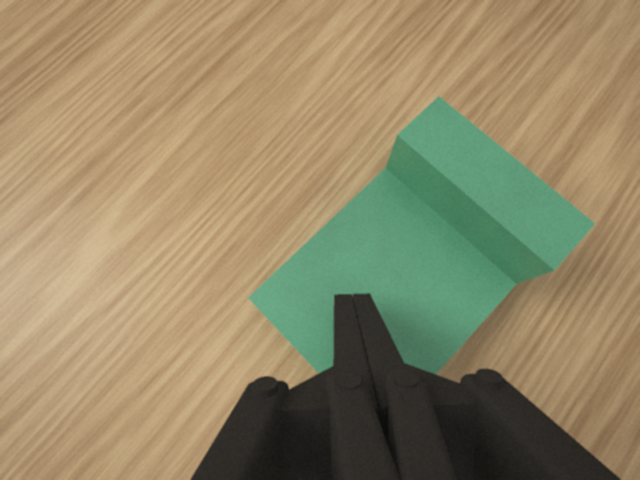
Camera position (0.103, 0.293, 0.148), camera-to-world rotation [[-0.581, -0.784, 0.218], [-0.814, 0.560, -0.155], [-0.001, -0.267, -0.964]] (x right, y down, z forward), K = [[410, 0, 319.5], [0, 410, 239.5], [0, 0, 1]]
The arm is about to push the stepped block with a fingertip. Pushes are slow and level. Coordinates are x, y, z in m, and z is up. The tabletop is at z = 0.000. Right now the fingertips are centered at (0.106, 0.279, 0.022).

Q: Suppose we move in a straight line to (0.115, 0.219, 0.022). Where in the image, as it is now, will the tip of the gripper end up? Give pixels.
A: (482, 188)

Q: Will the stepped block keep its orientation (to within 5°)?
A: Yes.

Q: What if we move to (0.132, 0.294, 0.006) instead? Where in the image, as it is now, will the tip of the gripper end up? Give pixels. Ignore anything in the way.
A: (269, 285)

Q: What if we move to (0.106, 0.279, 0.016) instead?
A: (350, 320)

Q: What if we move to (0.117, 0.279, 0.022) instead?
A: (331, 289)
